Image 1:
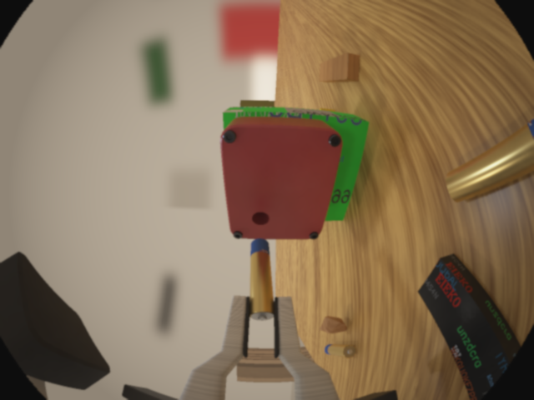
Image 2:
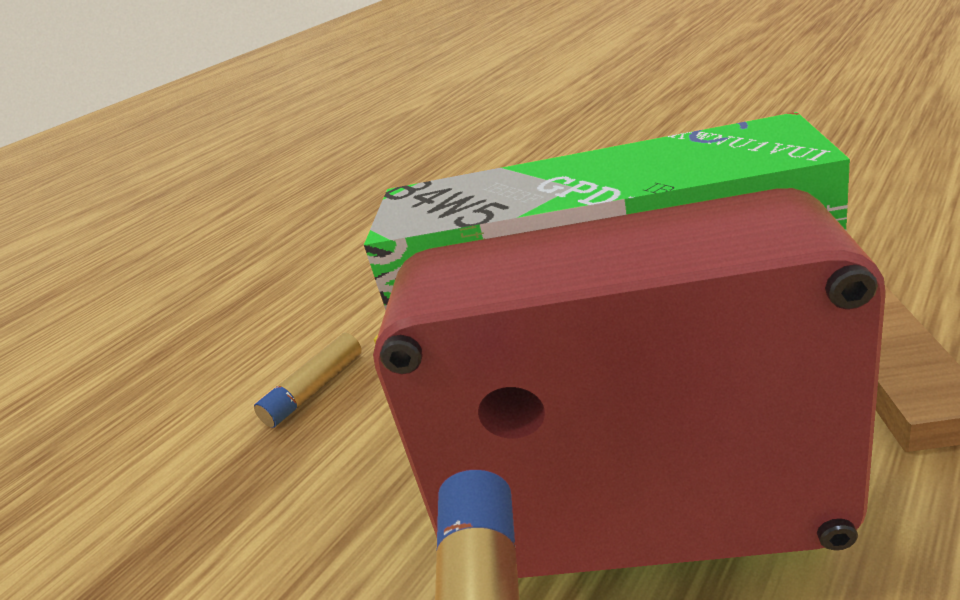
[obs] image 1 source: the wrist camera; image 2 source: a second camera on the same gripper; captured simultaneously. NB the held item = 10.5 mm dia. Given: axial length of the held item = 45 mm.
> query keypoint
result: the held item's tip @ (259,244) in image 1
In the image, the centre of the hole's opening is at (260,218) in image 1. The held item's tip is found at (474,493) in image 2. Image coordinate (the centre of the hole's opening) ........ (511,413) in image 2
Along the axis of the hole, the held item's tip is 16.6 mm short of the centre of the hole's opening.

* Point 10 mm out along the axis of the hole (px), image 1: (260,230)
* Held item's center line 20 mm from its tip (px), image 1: (260,272)
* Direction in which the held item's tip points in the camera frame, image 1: [-0.04, -0.49, 0.87]
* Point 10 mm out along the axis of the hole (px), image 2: (510,456)
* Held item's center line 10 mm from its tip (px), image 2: (476,551)
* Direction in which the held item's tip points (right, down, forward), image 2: [-0.02, -0.55, 0.84]
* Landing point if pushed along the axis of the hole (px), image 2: (480,417)
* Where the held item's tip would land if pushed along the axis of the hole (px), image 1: (260,224)

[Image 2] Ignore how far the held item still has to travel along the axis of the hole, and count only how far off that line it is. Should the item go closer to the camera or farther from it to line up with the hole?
Closer

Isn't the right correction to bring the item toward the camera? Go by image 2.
Yes

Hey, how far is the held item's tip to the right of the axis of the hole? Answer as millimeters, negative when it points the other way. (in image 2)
-5.0

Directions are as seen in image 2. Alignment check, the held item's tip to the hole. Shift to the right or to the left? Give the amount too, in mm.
5.0 mm right

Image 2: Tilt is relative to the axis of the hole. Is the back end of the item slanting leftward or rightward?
It slants rightward.

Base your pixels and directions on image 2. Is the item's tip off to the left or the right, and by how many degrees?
The left, 4°

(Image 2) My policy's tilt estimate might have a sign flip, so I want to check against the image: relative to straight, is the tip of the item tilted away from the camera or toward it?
The tip is tilted toward the camera.

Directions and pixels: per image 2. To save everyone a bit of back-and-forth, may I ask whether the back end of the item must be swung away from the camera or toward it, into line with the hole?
Toward

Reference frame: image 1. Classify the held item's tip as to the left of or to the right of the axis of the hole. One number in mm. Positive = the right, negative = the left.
0.2

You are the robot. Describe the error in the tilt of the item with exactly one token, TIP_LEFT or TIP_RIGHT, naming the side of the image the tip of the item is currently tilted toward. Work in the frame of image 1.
TIP_LEFT

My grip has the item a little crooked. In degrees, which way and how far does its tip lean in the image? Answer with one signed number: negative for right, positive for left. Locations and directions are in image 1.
3°
